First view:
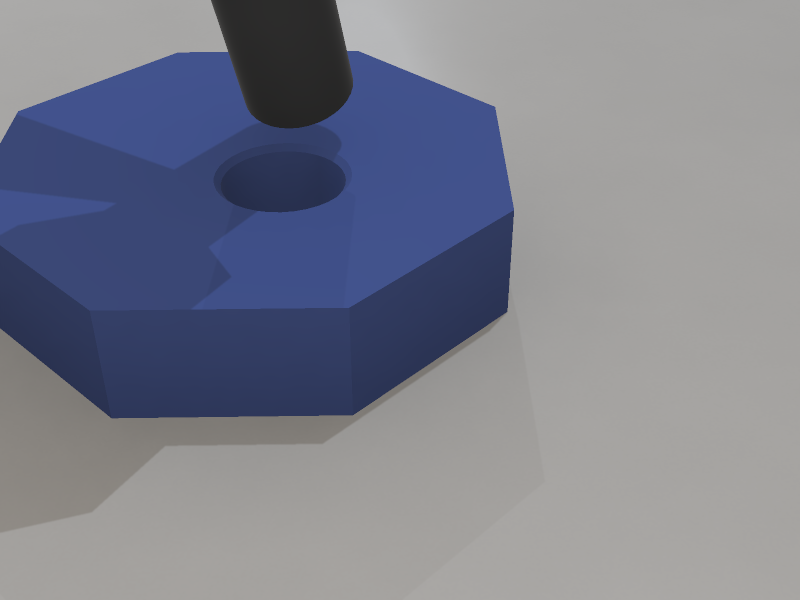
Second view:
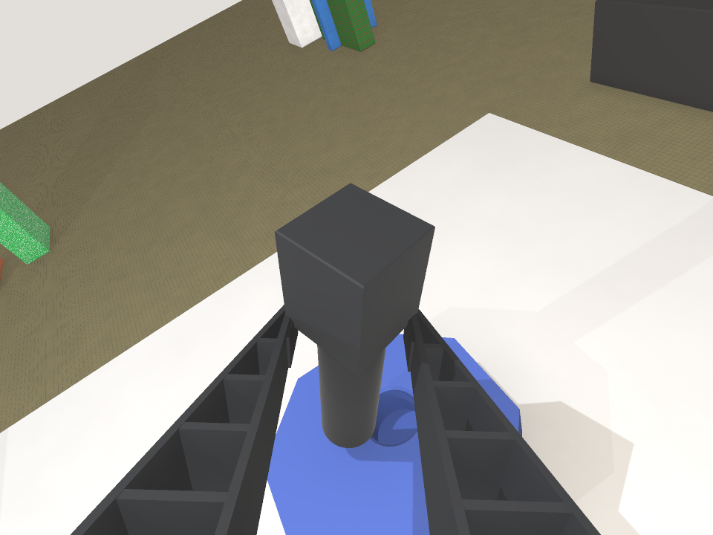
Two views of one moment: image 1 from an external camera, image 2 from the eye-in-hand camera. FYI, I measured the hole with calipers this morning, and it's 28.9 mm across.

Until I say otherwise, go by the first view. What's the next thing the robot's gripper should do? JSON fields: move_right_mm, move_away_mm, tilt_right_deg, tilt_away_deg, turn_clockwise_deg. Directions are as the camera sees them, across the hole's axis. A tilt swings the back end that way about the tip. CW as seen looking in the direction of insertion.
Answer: {"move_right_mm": -5.0, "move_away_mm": -18.9, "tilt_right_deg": 9, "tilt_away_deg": 17, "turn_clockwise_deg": 0}
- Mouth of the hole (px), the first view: (283,176)
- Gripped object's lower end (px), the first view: (298,88)
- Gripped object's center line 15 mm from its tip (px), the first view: (285,40)
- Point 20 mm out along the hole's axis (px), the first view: (277,96)
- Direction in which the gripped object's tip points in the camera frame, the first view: [0.13, 0.58, 0.81]
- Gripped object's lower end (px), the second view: (348,421)
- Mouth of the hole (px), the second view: (391,414)
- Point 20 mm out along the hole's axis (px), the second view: (380,397)
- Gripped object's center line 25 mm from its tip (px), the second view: (349,395)
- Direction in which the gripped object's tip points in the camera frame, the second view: [-0.03, 0.71, 0.71]
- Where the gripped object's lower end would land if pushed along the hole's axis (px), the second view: (356,431)
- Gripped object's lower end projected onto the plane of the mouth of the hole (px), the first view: (301,136)
